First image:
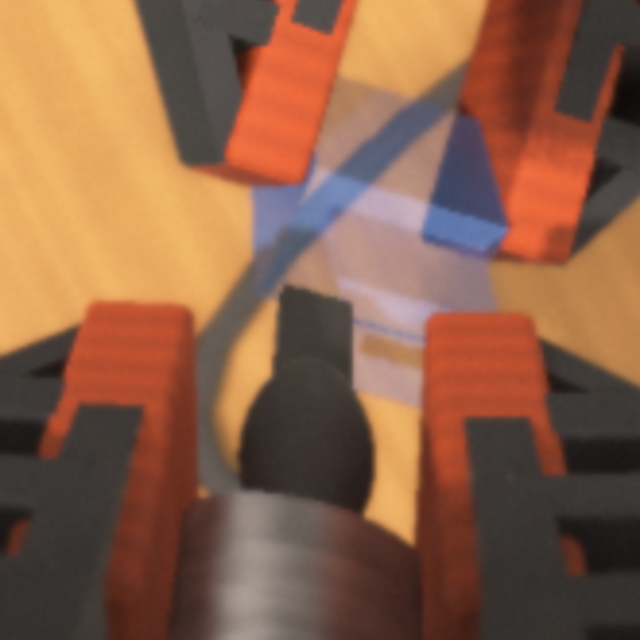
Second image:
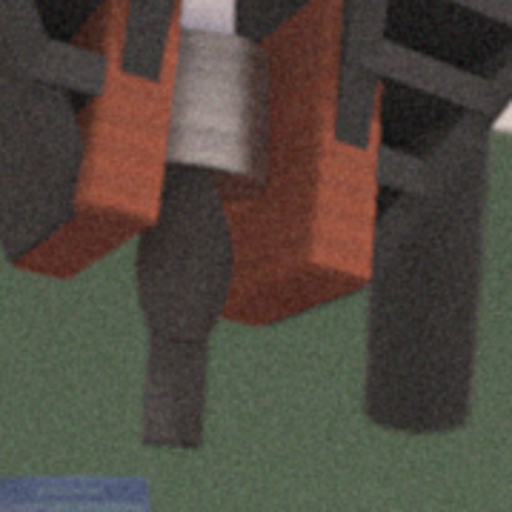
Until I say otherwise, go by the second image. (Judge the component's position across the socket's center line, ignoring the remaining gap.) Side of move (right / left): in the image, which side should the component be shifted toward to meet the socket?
Left
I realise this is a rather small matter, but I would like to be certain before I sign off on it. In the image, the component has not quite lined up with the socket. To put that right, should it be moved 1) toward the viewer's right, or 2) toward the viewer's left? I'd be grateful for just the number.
2
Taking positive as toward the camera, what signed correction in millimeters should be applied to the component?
-3.8 mm
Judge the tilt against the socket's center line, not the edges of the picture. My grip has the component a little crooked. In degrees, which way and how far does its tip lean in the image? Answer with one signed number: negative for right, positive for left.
5°
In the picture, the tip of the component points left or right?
left
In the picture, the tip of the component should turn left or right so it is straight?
right
